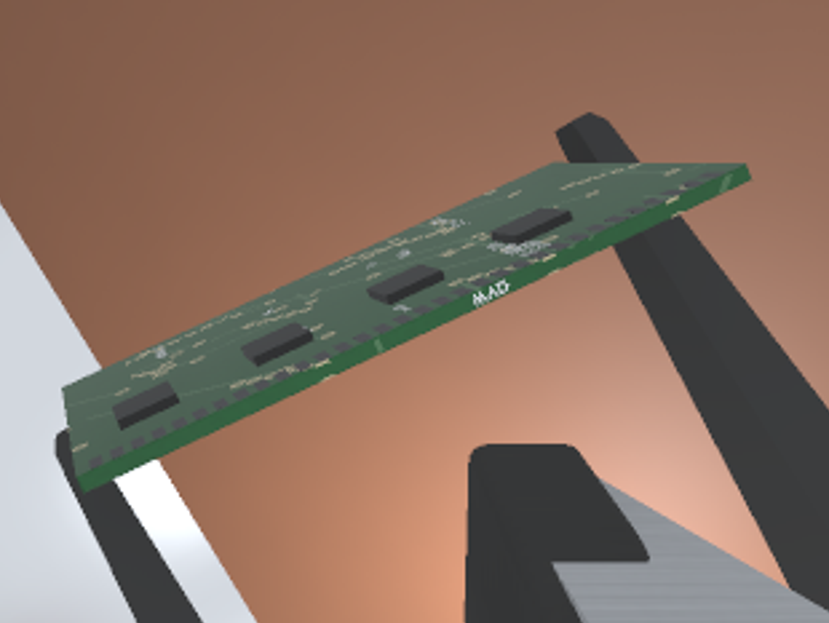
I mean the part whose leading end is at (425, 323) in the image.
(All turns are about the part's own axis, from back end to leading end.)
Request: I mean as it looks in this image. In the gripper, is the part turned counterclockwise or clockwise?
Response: Clockwise
